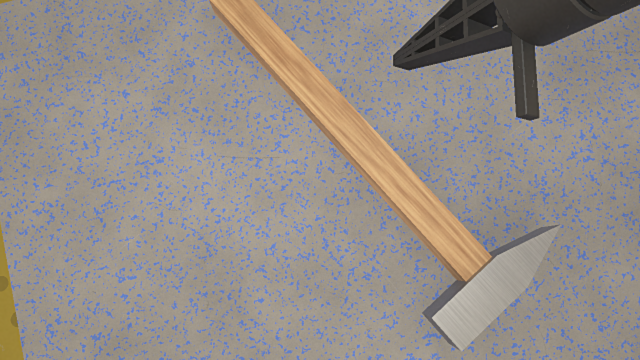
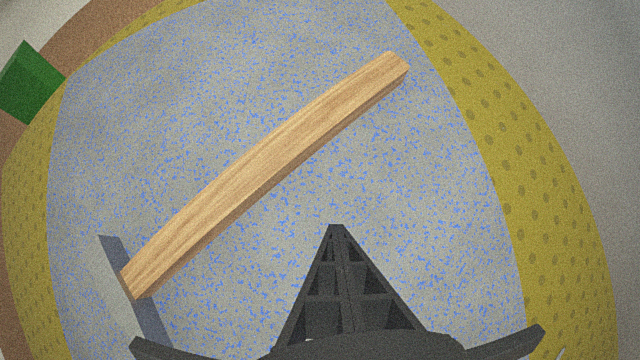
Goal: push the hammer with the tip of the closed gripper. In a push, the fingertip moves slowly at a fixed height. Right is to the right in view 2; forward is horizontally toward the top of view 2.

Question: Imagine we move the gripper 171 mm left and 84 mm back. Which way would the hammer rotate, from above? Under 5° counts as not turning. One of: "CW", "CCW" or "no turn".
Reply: CW

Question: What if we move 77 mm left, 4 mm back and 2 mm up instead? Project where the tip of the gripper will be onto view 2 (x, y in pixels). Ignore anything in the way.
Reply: (205, 237)

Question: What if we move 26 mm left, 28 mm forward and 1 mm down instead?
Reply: (291, 186)
